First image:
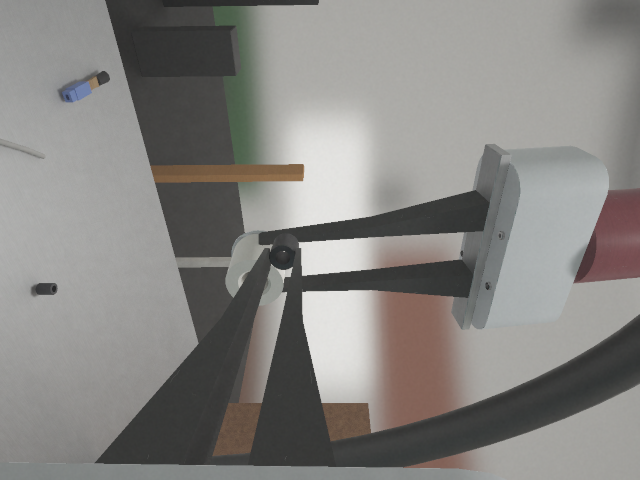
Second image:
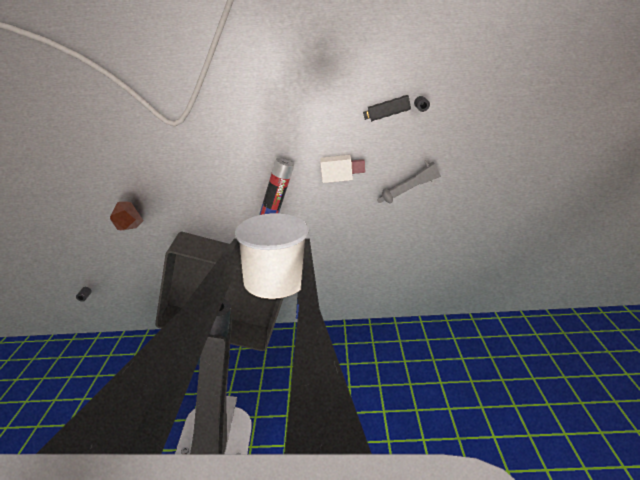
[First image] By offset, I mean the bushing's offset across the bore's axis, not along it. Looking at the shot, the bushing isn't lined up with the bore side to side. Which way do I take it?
Left
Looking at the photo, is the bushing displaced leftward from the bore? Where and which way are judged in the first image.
No
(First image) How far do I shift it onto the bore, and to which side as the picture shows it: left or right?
12.5 mm to the left
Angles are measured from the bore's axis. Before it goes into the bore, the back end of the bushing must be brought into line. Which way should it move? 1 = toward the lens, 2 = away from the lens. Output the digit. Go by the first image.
2
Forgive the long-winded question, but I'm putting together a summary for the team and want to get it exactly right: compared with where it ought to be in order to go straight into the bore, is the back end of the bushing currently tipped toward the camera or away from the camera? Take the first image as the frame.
Toward
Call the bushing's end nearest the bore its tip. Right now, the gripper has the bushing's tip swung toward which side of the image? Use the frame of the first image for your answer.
Right
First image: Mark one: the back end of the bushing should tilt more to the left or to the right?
right
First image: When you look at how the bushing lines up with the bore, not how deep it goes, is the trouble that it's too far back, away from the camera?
No
